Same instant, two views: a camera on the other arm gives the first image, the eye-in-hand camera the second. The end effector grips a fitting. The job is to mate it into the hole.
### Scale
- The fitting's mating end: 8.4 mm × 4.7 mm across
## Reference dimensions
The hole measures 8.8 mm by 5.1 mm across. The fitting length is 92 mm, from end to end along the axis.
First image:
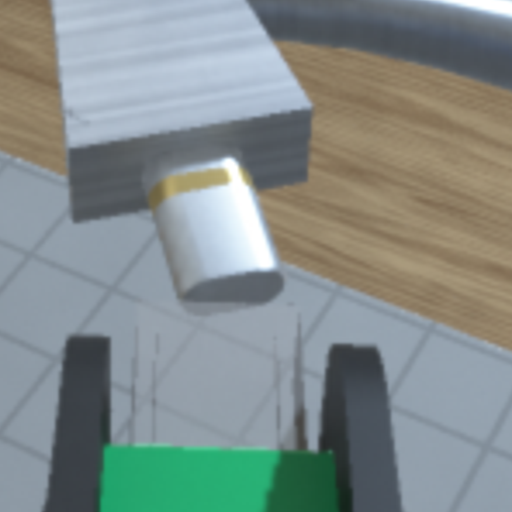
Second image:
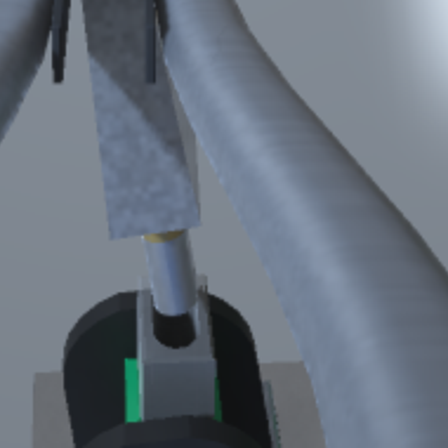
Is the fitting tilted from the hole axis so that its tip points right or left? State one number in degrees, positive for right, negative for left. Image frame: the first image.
+14.4
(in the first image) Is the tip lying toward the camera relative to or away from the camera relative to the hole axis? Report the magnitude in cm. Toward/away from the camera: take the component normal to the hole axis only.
0.0 cm
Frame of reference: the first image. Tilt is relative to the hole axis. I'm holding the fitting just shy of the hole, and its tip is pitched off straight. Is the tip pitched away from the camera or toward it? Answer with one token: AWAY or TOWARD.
AWAY
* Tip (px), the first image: (233, 292)
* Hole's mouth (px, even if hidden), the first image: (216, 338)
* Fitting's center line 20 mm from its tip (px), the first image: (172, 107)
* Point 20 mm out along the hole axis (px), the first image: (216, 166)
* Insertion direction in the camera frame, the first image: [-0.03, 0.51, -0.86]
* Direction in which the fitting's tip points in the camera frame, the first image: [0.23, 0.63, -0.74]
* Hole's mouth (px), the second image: (175, 314)
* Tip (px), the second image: (176, 292)
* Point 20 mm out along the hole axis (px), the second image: (176, 175)
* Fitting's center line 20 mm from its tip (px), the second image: (145, 121)
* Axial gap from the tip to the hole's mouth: 0.5 cm
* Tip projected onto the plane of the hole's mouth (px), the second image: (175, 324)
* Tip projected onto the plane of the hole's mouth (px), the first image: (234, 339)
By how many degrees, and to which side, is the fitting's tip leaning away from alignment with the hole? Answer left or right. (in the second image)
9.9 degrees, right
